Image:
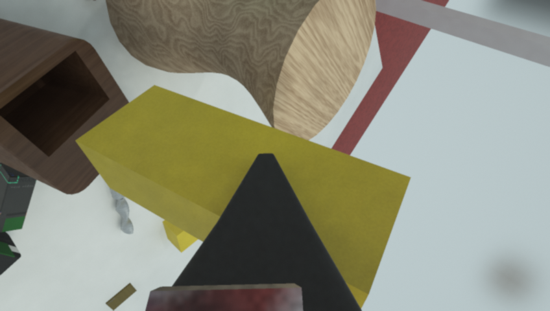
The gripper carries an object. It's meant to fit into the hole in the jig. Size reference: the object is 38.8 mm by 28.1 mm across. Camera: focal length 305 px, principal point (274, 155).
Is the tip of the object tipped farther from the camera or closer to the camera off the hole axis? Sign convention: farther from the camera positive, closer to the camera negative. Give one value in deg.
3.5

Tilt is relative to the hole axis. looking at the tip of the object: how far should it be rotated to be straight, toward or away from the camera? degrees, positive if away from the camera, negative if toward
-3.5°

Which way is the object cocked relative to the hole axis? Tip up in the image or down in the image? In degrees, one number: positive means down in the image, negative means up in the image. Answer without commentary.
-3.6

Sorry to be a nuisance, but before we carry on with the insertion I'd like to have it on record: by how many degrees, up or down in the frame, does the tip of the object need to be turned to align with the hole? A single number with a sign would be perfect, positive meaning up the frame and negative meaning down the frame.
-3.6°

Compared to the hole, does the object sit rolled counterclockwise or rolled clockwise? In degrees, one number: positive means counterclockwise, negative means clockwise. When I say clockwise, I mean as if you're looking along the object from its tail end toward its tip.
-7.3

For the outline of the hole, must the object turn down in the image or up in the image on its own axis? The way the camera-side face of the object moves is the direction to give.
down

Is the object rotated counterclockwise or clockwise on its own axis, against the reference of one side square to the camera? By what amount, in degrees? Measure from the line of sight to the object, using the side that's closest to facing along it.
clockwise, 29.5 degrees

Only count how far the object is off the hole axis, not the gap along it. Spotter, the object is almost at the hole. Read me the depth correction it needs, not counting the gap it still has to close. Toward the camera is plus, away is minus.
+5 mm

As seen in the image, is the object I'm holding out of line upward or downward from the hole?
downward

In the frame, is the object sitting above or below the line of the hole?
Below

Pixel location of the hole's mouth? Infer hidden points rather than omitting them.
(62, 104)

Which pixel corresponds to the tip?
(132, 136)

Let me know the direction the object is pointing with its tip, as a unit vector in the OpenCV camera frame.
[-0.86, -0.34, 0.37]

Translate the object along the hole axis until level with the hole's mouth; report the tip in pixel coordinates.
(69, 113)

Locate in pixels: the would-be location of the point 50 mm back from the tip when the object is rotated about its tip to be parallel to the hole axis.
(233, 173)
